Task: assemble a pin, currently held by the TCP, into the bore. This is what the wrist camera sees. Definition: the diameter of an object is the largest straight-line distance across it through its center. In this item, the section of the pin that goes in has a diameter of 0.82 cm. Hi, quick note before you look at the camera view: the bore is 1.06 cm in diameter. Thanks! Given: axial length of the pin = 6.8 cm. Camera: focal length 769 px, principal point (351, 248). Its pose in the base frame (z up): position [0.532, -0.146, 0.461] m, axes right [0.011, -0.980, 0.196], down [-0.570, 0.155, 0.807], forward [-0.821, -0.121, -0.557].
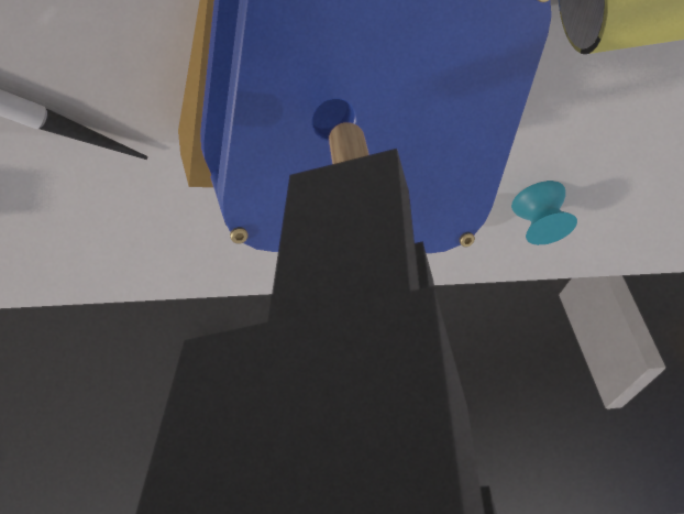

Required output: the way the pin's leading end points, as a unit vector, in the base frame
[-0.40, -0.10, -0.91]
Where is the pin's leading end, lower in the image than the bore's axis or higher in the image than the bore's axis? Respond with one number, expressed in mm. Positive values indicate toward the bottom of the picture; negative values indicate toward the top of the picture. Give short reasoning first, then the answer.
Leading end at (346, 137), bore at (334, 120)
Gap along the axis ≈ 11.5 mm
Pushed straight in, it lands at (333, 117)
Its miss has a component of 2.3 px toward the top of the picture
Scale that way ≈ 3.83 px/mm
Offset = 2.3 / 3.83 = 0.6 mm
Answer: -0.6
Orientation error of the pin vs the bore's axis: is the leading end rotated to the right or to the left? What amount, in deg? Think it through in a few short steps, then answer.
Leading end at (346, 137)
10 mm back along its center line: (350, 155)
If it were straight, that would be at (359, 156)
The difference has a component of 9.0 px to the left
At about 4.39 px/mm, that's 9.0 / 4.39 = 2.1 mm
Its back end leans asin(2.1 / 10) = 12° that way, so its leading end points to the right
Answer: Right, 12°
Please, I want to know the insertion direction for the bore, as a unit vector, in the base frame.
[-0.36, 0.11, -0.93]
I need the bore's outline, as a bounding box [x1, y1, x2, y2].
[313, 99, 354, 140]
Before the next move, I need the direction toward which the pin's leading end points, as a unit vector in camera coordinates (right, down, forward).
[-0.09, -0.52, 0.85]
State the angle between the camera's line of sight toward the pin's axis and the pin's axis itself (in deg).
24°
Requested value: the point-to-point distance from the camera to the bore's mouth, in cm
18.9 cm
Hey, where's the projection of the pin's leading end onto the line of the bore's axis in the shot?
(347, 139)
